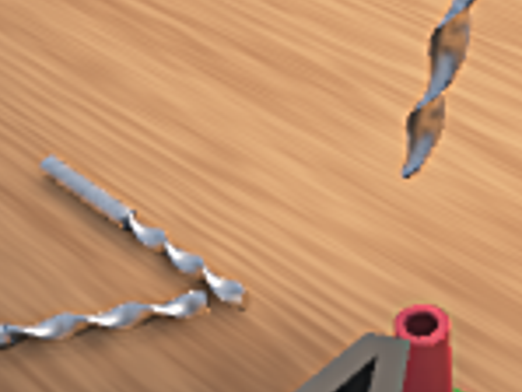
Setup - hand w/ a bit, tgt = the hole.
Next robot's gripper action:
Tilt the bit's top 17 deg left, pivoting on its bottom. Then guide it straight in.

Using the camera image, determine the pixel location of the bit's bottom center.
(410,169)

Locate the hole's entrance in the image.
(421,323)

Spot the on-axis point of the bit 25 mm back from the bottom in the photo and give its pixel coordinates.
(452,30)

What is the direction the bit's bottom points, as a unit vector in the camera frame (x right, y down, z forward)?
[-0.28, 0.64, 0.72]

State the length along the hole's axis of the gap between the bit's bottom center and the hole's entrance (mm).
35.8 mm

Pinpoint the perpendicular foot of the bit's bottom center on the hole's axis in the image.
(410,169)

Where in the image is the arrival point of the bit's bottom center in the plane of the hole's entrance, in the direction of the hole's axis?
(422,323)
